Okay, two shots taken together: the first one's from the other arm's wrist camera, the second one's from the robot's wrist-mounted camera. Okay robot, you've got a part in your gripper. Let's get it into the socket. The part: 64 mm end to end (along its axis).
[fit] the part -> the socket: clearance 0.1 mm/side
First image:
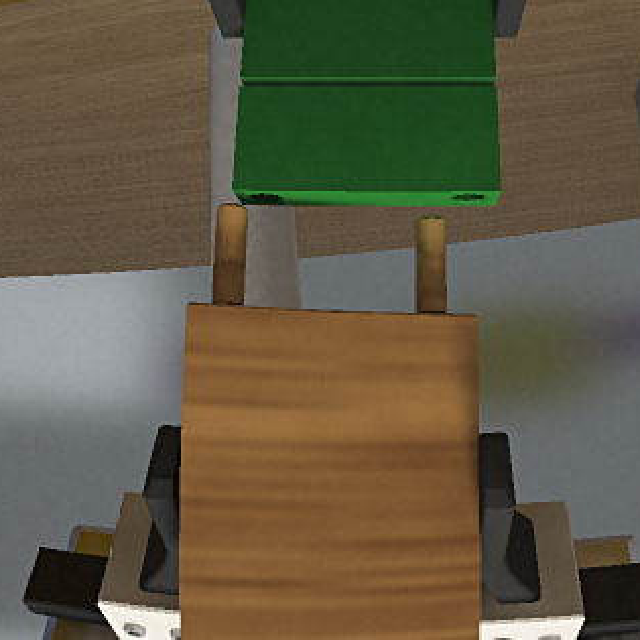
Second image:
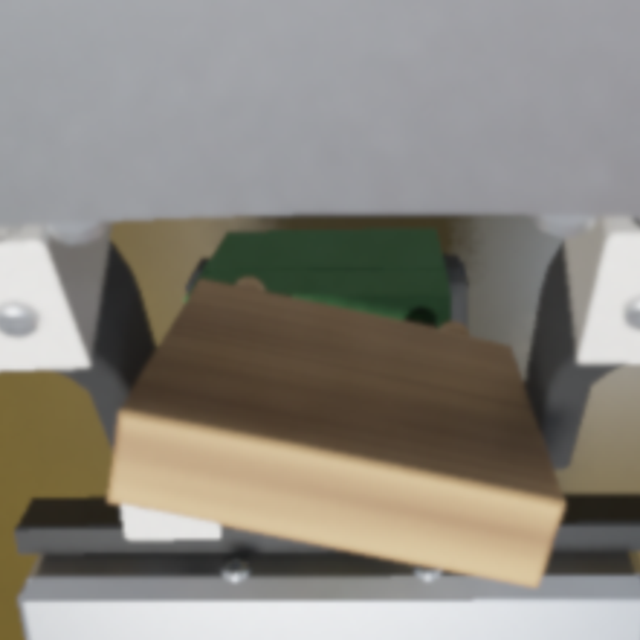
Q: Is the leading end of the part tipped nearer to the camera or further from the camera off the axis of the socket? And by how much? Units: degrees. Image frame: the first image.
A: 0°
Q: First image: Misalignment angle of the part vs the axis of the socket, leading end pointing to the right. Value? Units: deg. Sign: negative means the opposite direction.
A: 0
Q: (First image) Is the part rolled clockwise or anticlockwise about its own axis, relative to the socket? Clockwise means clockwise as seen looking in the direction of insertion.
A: clockwise
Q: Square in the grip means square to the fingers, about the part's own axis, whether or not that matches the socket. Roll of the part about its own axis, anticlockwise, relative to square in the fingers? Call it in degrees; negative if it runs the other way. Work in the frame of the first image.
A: -13
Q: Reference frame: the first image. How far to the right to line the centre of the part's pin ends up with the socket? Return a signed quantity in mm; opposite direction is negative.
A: 4.8
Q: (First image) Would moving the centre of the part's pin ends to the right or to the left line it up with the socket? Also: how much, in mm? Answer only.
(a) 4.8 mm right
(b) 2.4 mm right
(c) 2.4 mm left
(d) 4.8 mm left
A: a
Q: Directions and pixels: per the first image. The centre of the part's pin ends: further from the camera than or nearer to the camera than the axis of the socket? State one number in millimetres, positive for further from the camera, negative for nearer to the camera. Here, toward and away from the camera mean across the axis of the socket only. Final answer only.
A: 2.3
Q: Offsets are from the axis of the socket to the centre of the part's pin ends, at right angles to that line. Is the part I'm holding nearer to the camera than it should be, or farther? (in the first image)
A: It's farther than it should be.
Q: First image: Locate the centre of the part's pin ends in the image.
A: (333, 212)
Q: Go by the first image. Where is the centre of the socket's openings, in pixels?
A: (366, 199)
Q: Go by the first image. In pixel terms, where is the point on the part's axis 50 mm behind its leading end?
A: (328, 559)
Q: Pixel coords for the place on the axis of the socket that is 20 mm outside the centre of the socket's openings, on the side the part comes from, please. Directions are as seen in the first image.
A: (365, 338)
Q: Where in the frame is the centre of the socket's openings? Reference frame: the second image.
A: (317, 324)
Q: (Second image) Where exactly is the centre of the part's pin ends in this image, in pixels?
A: (351, 313)
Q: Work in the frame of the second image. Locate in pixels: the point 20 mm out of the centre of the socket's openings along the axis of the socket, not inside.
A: (309, 367)
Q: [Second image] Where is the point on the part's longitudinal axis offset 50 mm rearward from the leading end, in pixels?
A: (339, 444)
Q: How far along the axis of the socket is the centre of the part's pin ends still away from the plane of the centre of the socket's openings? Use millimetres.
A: 1.5 mm
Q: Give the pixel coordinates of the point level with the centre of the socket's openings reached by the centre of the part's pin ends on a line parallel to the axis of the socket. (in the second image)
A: (352, 310)
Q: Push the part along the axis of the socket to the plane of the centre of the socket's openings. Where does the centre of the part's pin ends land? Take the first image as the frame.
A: (333, 202)
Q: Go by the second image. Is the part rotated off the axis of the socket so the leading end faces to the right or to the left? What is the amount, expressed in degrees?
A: 0°
